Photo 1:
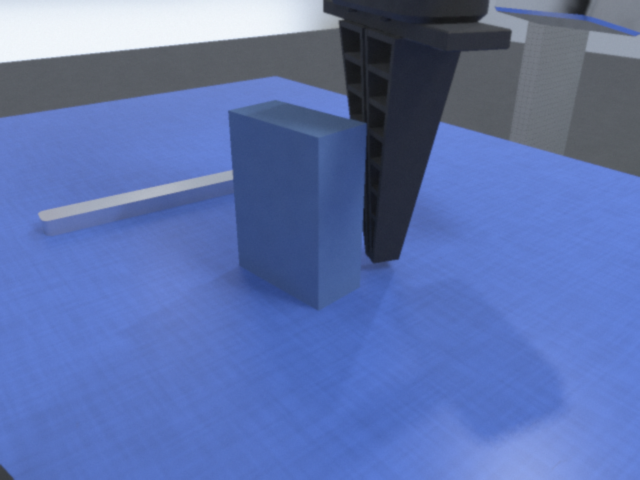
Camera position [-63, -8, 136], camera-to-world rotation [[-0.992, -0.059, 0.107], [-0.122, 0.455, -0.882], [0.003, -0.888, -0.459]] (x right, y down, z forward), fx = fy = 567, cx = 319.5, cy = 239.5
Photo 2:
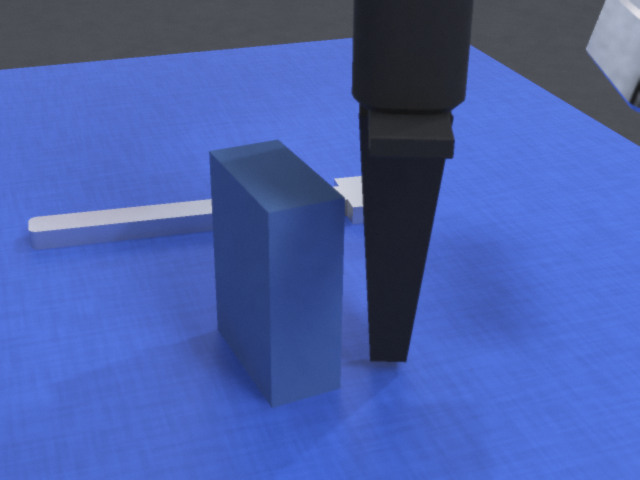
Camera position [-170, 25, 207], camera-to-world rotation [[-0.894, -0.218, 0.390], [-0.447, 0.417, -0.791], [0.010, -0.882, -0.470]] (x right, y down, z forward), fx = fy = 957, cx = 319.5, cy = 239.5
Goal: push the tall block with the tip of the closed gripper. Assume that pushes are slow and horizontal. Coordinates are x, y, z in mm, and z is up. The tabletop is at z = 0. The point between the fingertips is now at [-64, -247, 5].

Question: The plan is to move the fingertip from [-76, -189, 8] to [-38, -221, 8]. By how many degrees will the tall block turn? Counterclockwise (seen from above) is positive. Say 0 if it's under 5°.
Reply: 0
